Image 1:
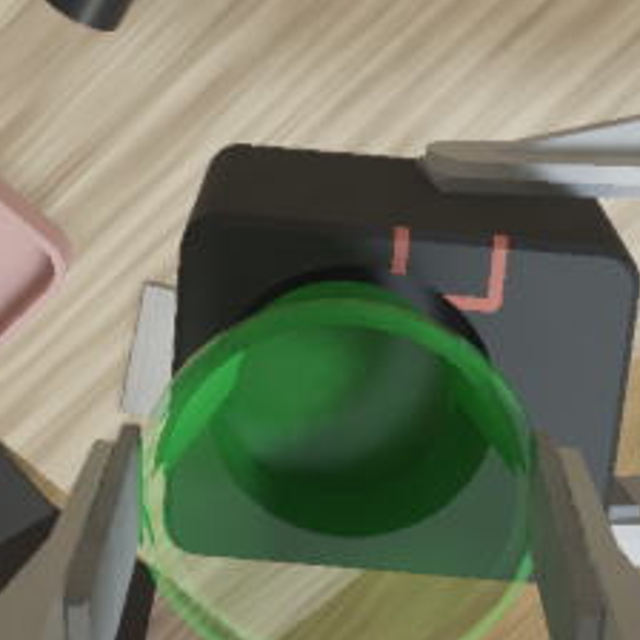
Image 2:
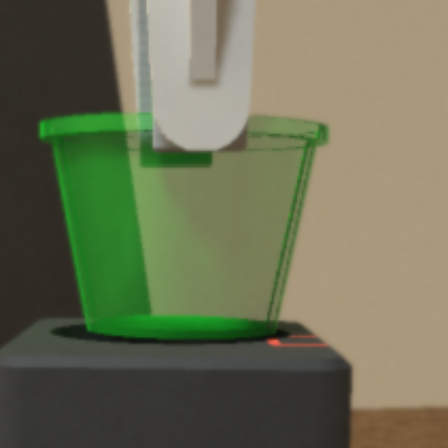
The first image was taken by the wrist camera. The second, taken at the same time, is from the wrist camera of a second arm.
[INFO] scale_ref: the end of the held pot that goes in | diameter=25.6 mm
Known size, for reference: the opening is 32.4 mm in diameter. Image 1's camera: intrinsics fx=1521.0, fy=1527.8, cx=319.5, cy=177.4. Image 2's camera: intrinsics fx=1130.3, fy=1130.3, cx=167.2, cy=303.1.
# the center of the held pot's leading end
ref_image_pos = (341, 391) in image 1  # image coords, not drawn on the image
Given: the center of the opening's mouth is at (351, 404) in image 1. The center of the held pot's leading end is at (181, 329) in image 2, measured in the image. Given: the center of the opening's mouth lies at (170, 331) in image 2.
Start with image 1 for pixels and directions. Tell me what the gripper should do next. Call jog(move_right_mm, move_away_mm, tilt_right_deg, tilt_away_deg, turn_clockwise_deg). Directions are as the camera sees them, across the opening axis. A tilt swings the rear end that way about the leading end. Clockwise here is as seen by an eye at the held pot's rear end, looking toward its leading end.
jog(1.2, 1.6, 0, 0, 0)

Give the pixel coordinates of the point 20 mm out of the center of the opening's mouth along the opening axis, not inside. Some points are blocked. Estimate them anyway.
(352, 484)

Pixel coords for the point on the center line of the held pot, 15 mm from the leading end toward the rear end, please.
(340, 448)

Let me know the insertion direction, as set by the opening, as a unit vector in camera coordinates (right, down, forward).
[0.02, -0.25, 0.97]

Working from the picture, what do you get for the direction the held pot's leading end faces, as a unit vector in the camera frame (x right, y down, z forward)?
[0.02, -0.24, 0.97]

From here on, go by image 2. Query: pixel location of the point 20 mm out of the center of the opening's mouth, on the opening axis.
(171, 182)

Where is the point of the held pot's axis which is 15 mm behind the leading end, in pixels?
(183, 218)

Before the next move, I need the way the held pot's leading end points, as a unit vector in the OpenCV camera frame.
[-0.01, 1.00, 0.07]

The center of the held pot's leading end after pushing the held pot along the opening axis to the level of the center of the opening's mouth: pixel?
(181, 330)

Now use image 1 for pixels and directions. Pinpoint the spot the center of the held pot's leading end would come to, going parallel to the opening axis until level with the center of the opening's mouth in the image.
(341, 390)
